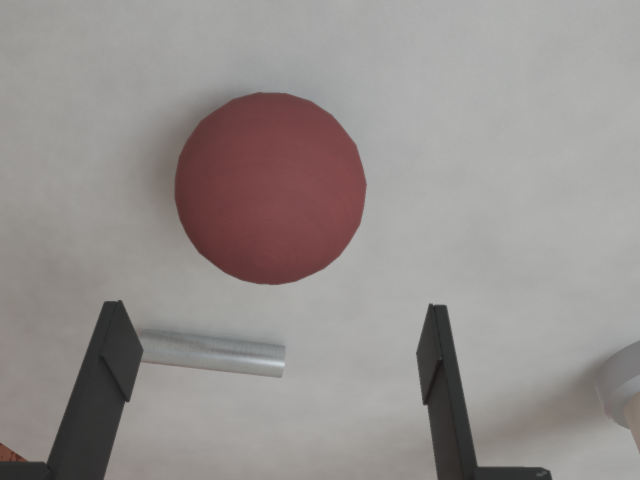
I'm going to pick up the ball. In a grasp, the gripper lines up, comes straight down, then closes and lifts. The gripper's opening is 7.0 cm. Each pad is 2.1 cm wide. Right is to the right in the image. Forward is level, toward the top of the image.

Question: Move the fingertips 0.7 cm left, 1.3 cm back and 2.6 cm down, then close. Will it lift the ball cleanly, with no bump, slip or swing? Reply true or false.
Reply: false
